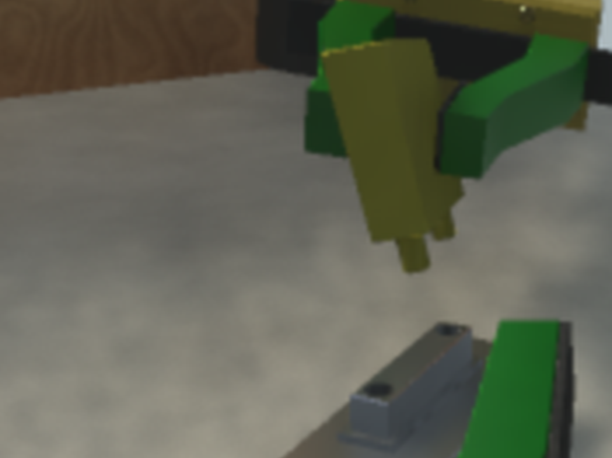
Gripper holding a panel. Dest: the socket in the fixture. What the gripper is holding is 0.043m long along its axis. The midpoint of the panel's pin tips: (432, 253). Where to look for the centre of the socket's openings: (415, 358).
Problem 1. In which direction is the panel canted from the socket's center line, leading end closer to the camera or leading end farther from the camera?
closer
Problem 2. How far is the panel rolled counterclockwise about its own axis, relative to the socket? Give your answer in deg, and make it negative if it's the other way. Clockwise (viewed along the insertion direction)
18
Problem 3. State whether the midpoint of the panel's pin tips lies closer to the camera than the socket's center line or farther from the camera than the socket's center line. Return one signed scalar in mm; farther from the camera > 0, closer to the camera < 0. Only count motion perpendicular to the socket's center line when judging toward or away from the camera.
-2.5
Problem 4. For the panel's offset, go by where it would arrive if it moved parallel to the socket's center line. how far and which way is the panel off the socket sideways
4.0 mm right
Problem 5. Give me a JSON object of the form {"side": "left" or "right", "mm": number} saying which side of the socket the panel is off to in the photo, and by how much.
{"side": "right", "mm": 4.0}
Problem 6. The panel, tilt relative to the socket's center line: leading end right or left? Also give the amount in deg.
right, 13°
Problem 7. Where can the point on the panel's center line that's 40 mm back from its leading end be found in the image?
(383, 61)
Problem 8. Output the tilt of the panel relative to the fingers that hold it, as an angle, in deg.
82°
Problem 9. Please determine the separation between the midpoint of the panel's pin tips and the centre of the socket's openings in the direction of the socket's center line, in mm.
26.5 mm
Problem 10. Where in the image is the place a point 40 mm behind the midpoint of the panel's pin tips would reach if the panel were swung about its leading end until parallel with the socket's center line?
(430, 62)
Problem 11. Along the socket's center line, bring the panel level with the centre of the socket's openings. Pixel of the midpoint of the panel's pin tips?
(433, 362)
